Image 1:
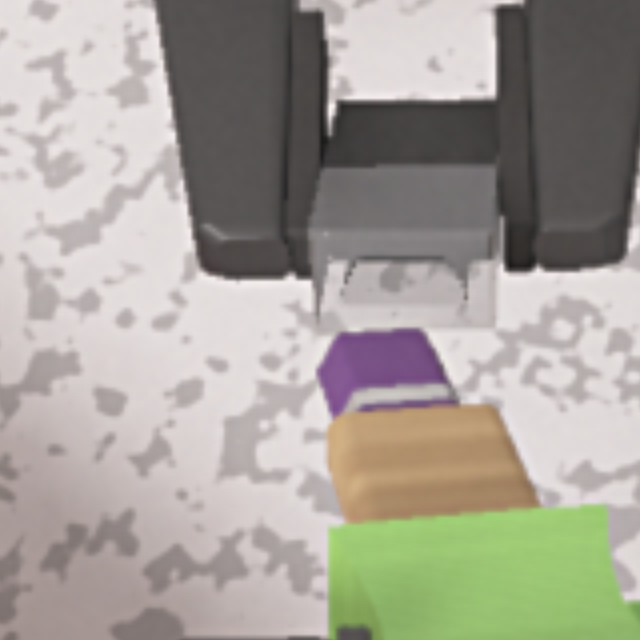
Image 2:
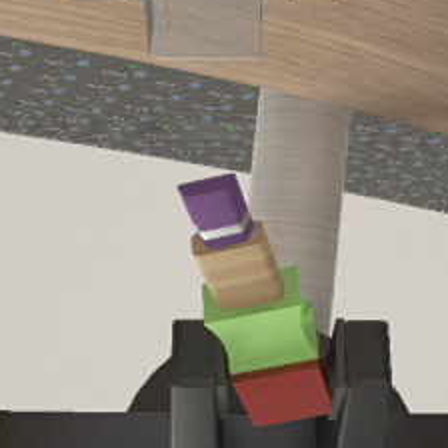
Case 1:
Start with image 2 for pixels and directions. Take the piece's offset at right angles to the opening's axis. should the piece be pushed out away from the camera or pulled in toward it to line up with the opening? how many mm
pushed out away from the camera, 4 mm

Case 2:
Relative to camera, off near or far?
Near

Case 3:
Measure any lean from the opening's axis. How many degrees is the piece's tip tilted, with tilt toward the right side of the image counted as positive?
-14°

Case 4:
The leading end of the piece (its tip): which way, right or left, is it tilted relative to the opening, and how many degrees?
Left, 14°

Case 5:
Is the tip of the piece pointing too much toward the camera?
Yes

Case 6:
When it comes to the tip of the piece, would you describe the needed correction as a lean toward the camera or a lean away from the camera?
Away
